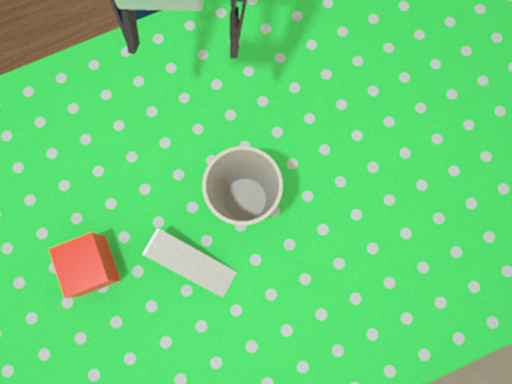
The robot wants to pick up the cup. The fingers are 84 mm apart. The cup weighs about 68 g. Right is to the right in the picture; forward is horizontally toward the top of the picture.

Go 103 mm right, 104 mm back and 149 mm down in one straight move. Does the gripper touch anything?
Yes.
